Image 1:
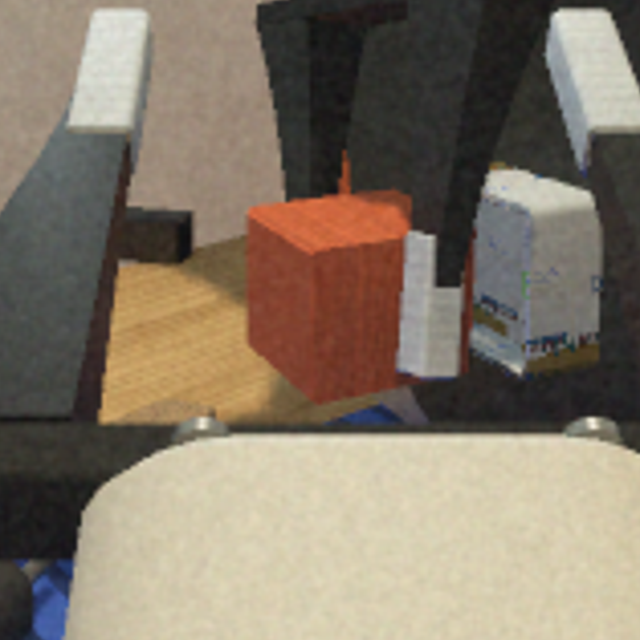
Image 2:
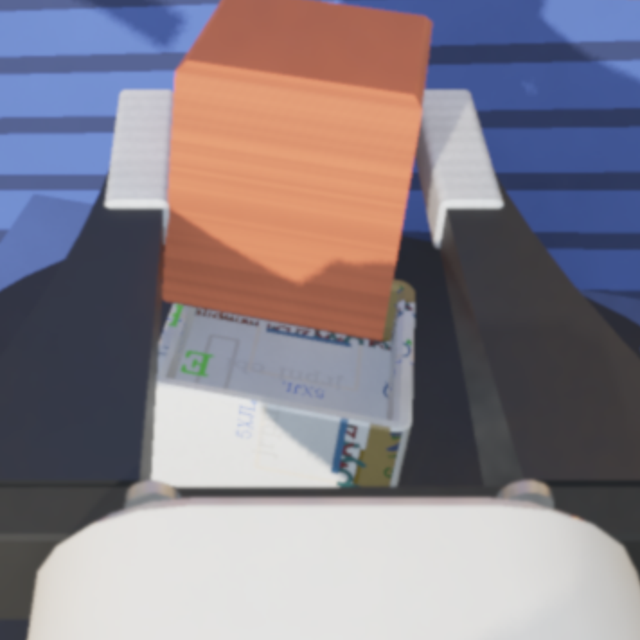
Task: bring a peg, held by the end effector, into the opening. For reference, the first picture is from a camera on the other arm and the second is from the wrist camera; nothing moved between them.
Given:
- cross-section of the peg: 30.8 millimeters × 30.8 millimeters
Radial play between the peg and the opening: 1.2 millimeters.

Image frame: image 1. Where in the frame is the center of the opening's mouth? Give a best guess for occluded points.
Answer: [475, 271]

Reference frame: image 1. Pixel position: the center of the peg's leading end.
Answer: [433, 275]

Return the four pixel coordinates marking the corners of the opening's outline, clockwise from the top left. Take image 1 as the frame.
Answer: [434, 182], [522, 215], [519, 370], [433, 320]

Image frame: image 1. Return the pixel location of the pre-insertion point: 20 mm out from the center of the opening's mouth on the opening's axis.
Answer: [395, 284]

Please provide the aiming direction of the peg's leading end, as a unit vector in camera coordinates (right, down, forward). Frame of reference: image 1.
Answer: [0.90, -0.06, 0.44]

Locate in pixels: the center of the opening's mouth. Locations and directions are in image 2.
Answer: [291, 327]

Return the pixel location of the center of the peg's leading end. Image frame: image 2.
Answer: [287, 266]

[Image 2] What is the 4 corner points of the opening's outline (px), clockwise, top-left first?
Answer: [207, 253], [400, 287], [393, 417], [165, 374]

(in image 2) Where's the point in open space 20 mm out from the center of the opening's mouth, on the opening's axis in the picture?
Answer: [308, 218]

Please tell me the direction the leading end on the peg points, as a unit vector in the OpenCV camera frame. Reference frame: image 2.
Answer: [-0.07, 0.88, 0.46]

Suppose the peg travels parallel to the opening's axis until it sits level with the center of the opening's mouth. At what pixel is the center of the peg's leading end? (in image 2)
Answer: [277, 330]

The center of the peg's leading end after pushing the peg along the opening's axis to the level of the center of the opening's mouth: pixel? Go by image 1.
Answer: [480, 268]

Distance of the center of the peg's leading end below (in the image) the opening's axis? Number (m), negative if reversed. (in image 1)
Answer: -0.0006

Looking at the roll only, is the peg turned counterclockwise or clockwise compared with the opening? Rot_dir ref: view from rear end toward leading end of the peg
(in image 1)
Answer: clockwise

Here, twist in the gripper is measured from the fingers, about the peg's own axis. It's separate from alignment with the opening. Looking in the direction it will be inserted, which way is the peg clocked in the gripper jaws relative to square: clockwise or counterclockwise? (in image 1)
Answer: Clockwise

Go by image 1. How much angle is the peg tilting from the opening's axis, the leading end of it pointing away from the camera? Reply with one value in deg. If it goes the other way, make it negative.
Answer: 2

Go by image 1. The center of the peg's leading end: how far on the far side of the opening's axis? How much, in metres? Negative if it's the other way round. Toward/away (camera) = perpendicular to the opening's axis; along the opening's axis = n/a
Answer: -0.0024

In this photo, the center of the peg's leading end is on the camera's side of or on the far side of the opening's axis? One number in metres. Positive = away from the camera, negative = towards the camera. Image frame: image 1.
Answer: -0.0024

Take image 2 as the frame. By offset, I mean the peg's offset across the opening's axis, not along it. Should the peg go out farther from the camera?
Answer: Yes

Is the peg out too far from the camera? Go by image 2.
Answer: No
